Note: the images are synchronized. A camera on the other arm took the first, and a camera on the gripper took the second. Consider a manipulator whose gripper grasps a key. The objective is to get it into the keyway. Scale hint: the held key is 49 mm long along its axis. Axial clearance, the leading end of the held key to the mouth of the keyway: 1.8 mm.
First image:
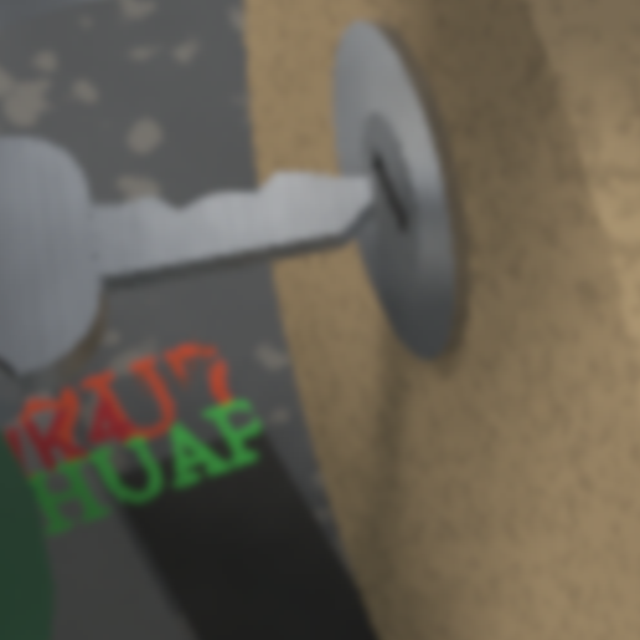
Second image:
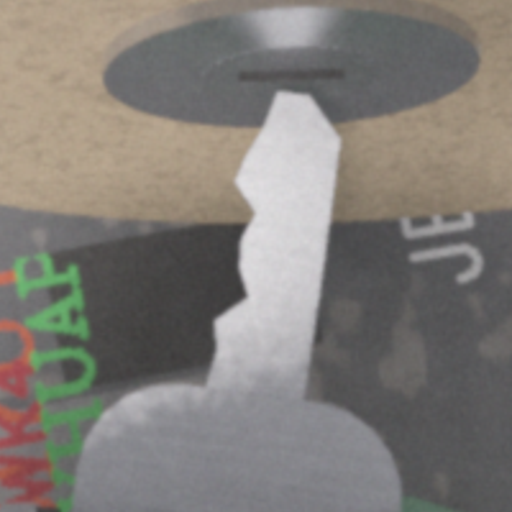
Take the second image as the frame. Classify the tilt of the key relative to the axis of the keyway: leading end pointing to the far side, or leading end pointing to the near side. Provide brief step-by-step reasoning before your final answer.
If it were straight, the key would be seen about 73° from end-on
It's seen about 83° from end-on
Its rear end leans 83 - 73 = 10° to the far side, so its leading end points to the near side
Answer: near side

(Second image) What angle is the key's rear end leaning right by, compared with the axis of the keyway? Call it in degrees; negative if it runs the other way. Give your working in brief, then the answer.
Leading end at (293,96)
30 mm back along its center line: (241,470)
If it were straight, that would be at (312,477)
The difference has a component of 72.7 px left
At about 12.86 px/mm, that's 72.7 / 12.86 = 5.7 mm
Its rear end leans asin(5.7 / 30) = 11° that way, so its leading end points right
Answer: -11

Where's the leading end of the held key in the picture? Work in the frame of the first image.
(371,196)

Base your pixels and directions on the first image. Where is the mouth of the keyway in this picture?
(390,192)

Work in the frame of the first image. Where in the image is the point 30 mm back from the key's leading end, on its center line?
(24,261)

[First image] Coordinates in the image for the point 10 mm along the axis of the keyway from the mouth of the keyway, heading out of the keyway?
(278,216)

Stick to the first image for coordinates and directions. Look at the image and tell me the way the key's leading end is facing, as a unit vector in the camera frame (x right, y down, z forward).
[0.98, -0.18, -0.07]

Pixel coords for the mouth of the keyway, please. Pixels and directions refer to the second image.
(291,75)

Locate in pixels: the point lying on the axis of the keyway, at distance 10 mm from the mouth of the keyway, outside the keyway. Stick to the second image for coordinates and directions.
(298,197)

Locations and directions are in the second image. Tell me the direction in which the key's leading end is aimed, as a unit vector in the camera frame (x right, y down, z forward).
[0.14, -0.98, -0.13]

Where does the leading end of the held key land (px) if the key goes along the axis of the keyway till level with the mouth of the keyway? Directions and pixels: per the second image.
(292,75)

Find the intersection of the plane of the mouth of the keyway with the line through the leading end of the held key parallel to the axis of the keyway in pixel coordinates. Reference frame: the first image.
(390,192)

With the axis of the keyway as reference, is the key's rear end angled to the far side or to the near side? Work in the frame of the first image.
far side

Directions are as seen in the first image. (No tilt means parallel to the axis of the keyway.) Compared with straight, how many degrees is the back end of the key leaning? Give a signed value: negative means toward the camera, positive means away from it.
+15°
